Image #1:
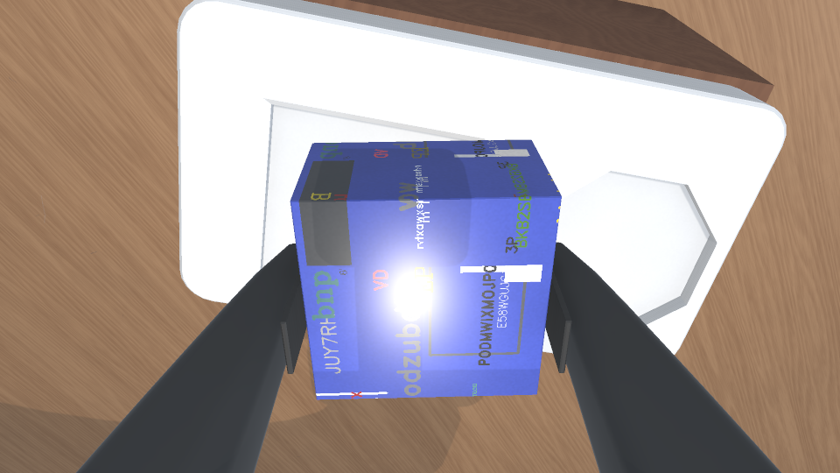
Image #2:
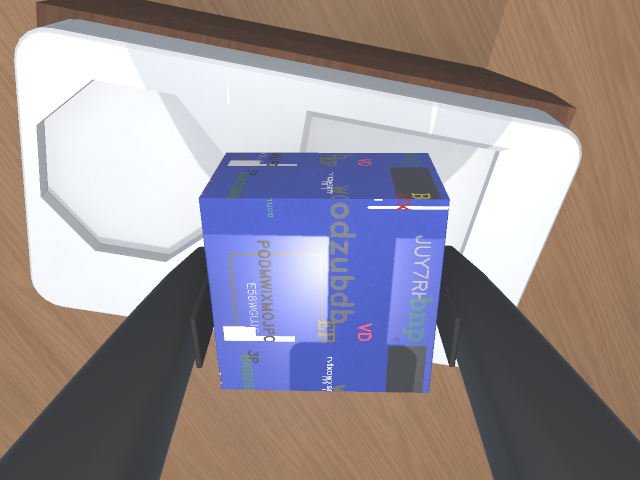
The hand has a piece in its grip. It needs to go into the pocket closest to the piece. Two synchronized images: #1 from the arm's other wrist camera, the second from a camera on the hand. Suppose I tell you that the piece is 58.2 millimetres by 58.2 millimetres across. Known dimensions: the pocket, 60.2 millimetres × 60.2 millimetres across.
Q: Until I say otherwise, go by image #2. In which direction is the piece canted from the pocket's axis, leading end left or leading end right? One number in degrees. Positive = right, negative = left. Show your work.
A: Leading end at [326, 242]
30 mm back along its center line: [324, 294]
If it were straight, that would be at [327, 296]
The difference has a component of 2.6 px left
At about 3.78 px/mm, that's 2.6 / 3.78 = 0.7 mm
Its tail end leans asin(0.7 / 30) = 1° that way, so its leading end points right
Answer: 1

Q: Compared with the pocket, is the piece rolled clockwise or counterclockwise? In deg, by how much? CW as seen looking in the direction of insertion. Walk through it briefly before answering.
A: Across its leading end, its midline runs from [234, 241] to [420, 242]
Matched to the pocket, that would run from [234, 225] to [417, 258]
So it's rolled about 11° counterclockwise
Answer: Counterclockwise, 11°

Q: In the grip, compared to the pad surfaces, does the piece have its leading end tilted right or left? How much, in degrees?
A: Right, 2°

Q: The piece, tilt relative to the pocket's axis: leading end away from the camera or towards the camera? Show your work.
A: If it were straight, the piece would be seen about 28° from end-on
It's seen about 27° from end-on
Its tail end leans 28 - 27 = 1° towards the camera, so its leading end points away from the camera
Answer: Away

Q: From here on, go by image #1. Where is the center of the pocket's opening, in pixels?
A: [360, 217]

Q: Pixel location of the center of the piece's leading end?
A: [422, 235]

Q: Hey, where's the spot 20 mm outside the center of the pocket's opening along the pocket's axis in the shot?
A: [353, 249]

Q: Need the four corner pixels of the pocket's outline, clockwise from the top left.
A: [269, 106], [477, 144], [436, 310], [258, 282]

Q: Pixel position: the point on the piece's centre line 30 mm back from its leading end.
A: [426, 296]

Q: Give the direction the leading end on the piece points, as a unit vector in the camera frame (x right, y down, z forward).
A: [-0.02, -0.50, 0.87]

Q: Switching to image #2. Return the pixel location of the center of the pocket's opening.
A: [384, 222]

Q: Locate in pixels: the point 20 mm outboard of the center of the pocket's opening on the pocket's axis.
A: [391, 251]

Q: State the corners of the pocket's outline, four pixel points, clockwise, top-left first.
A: [312, 118], [501, 153], [445, 308], [282, 282]

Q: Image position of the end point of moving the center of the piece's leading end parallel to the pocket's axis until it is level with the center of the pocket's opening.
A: [326, 223]

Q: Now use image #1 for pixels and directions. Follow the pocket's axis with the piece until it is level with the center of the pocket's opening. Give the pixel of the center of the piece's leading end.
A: [422, 216]
